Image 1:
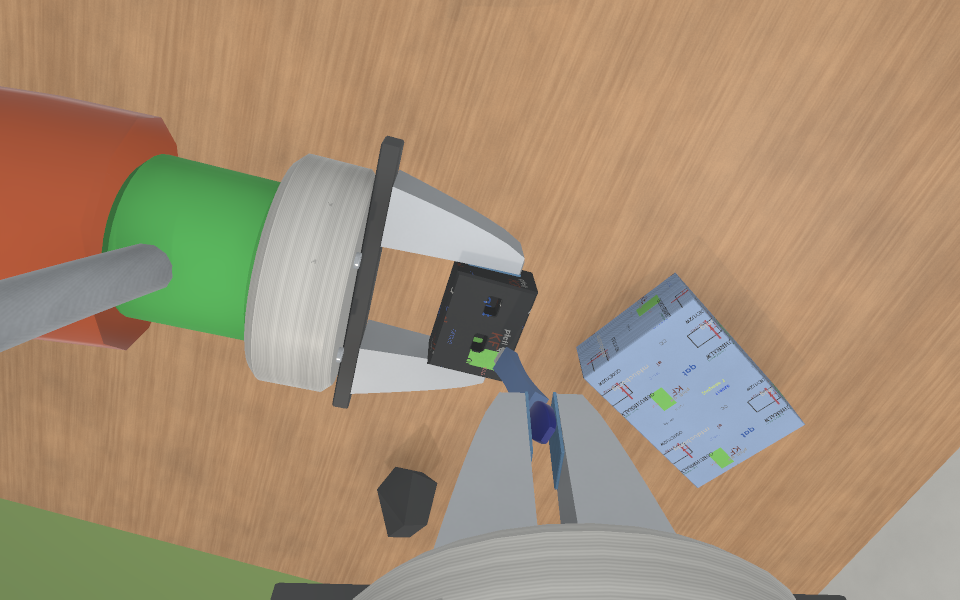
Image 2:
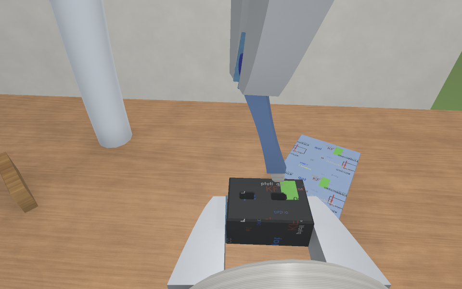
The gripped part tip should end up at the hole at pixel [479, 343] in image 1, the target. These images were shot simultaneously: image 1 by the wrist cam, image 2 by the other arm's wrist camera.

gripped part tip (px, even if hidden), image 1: (501, 355)
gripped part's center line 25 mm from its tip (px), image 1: (516, 380)
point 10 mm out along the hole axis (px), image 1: (480, 360)
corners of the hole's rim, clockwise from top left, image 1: (475, 333), (488, 336), (482, 352), (469, 349)
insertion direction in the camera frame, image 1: [-0.04, -0.46, 0.89]
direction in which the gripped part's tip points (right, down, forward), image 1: [-0.13, -0.20, 0.97]
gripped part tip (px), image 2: (279, 180)
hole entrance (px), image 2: (278, 196)
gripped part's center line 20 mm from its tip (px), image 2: (270, 146)
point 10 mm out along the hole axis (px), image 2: (280, 179)
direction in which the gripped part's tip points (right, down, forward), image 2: [0.29, 0.80, 0.53]
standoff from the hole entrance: 2 mm
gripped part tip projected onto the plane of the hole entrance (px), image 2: (278, 184)
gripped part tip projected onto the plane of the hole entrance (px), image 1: (501, 351)
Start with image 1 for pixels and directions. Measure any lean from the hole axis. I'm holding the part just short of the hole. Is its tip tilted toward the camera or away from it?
Away from the camera.
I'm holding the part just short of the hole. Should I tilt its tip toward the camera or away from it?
Toward the camera.
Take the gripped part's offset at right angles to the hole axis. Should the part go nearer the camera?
Yes
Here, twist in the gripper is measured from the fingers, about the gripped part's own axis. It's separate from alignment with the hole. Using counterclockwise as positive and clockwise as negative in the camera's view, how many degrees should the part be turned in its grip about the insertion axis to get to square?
+30°
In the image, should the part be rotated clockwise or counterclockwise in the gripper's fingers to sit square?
counterclockwise
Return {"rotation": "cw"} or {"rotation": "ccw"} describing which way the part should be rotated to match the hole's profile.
{"rotation": "ccw"}
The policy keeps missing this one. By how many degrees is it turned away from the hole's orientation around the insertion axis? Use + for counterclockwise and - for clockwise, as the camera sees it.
-16°
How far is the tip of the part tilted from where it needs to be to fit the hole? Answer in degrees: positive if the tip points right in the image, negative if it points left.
-7°
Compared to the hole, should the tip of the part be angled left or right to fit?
Right.
